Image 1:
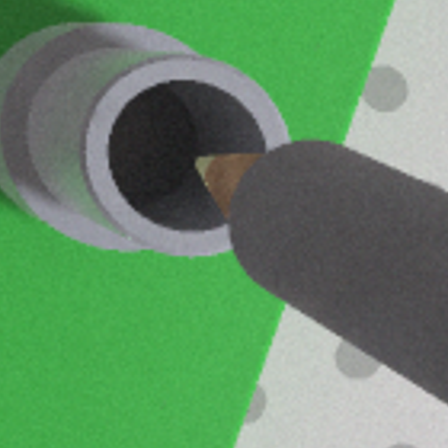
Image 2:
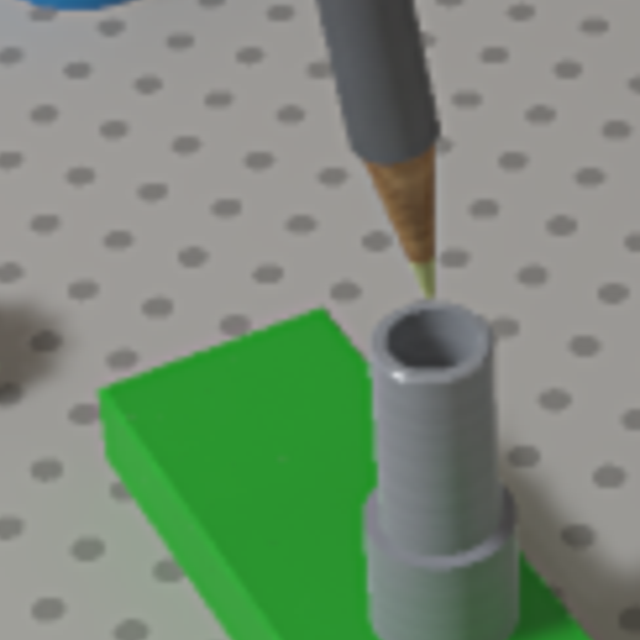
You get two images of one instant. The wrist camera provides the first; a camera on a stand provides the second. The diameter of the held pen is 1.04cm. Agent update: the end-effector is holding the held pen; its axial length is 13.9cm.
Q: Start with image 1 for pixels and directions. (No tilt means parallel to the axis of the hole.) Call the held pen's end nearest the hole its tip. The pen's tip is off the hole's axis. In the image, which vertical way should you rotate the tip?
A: Down
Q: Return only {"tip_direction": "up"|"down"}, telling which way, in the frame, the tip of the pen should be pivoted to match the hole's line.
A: {"tip_direction": "down"}
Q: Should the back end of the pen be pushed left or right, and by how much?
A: Left, 5°
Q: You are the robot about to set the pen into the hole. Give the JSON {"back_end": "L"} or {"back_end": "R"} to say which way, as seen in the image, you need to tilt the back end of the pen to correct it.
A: {"back_end": "L"}
